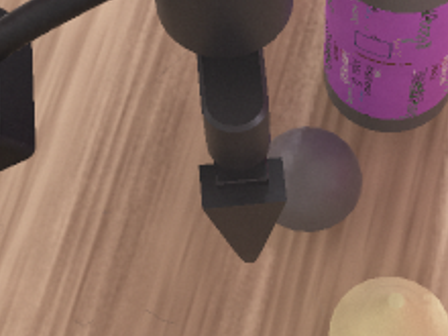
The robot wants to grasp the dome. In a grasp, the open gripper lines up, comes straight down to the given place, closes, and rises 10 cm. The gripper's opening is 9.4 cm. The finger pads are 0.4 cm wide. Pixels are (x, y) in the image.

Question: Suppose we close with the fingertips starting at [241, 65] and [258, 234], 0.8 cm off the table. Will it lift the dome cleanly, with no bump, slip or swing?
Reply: No
